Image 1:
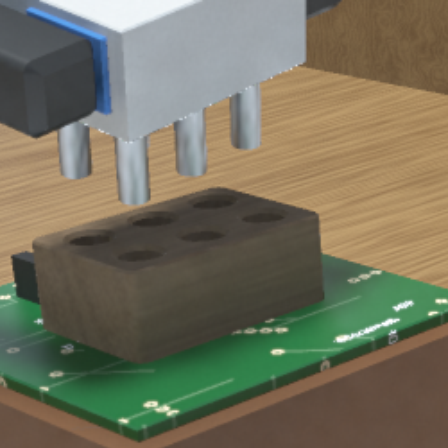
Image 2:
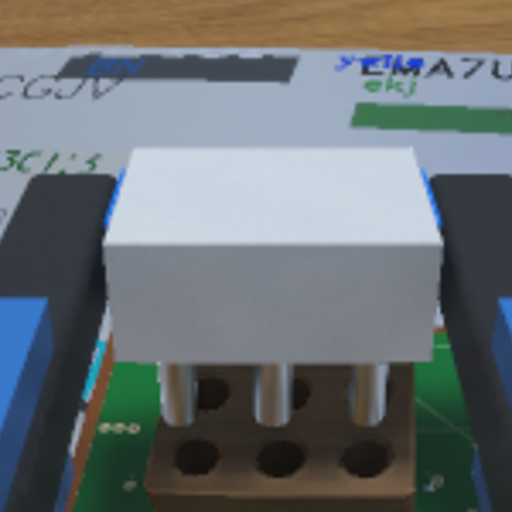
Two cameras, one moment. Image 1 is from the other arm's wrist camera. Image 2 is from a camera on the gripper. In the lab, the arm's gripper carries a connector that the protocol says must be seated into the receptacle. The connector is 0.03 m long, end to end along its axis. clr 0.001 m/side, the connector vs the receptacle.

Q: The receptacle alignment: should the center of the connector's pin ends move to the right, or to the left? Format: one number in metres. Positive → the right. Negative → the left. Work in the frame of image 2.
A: 0.0006
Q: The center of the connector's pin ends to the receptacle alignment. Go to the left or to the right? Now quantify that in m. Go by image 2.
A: Right, 0.0006 m
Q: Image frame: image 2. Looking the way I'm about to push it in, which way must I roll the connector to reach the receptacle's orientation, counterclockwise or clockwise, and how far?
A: Clockwise, 6°.
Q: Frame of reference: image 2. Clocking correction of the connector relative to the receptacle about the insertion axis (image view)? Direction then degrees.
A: CW 6 deg
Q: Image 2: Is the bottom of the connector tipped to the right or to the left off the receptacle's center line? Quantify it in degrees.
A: Left, 8°
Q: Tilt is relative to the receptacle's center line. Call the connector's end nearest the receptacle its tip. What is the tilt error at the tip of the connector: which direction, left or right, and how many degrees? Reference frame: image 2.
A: Left, 8°
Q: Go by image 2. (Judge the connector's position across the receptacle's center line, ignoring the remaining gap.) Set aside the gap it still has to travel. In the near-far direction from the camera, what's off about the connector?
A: It's too near the camera.
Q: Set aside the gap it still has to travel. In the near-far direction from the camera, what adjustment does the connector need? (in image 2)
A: Move it farther from the camera.
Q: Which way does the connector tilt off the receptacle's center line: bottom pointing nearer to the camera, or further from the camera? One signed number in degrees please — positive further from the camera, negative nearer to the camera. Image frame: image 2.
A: -10
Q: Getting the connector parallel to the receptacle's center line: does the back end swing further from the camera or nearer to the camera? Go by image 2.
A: Nearer
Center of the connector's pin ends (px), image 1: [162, 157]
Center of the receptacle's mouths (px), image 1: [177, 226]
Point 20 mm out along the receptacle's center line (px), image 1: [164, 95]
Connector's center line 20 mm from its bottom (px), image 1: [156, 31]
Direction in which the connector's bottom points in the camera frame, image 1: [-0.05, 0.79, 0.61]
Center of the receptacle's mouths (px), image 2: [283, 422]
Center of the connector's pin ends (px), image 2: [273, 386]
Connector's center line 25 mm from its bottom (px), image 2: [273, 223]
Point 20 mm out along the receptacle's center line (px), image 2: [266, 326]
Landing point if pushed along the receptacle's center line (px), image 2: [281, 433]
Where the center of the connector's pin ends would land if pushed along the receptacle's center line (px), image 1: [169, 223]
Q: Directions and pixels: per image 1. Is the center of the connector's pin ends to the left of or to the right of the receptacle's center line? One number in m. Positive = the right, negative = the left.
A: -0.0012
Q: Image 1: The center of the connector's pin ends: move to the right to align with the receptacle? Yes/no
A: Yes
